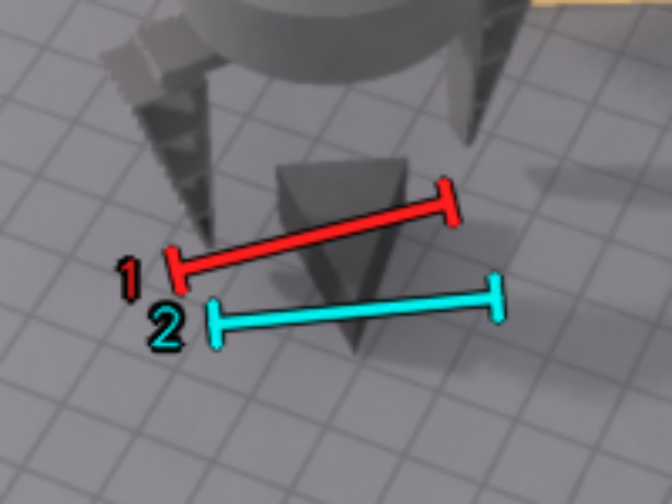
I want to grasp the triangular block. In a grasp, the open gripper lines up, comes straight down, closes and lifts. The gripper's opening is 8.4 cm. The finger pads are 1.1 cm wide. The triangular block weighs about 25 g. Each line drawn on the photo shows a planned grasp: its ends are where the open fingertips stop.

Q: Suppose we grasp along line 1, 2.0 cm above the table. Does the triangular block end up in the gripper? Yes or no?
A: Yes
